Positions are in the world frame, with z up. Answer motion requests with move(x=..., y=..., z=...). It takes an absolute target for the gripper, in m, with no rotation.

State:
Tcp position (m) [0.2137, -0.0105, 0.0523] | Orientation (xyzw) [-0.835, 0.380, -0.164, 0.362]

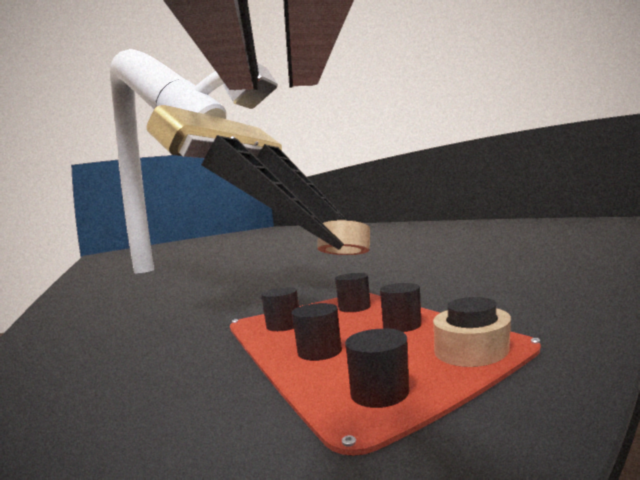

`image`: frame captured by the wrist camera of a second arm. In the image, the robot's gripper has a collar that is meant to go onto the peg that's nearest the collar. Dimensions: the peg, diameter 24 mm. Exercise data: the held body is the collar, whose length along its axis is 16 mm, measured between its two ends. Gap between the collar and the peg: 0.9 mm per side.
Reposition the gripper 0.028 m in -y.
move(x=0.2137, y=-0.0385, z=0.0523)
